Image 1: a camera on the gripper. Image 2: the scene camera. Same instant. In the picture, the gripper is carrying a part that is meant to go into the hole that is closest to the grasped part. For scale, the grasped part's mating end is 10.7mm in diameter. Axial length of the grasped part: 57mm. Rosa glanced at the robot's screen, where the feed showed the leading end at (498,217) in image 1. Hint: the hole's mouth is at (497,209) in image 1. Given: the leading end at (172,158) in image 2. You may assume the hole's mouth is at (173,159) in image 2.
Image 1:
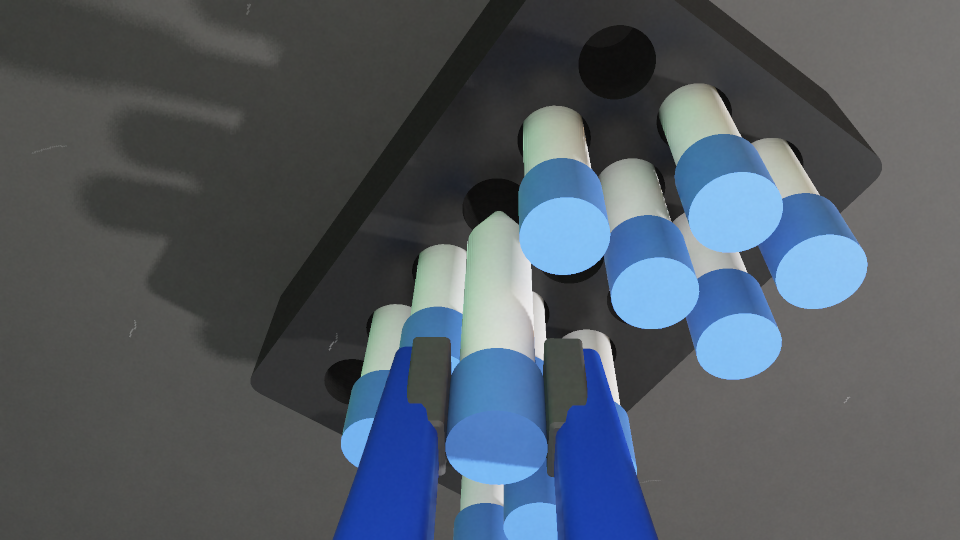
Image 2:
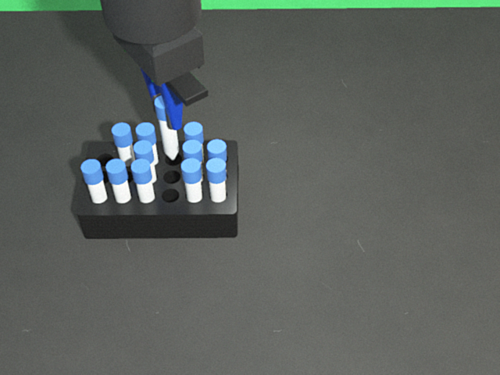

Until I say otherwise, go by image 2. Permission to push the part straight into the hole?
Yes. It's lined up and straight, so push it straight in.
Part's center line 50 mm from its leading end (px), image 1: (496,408)
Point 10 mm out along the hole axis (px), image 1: (496,238)
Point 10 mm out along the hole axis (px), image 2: (172,150)
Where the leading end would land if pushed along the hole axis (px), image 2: (173,160)
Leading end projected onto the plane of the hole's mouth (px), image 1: (499,212)
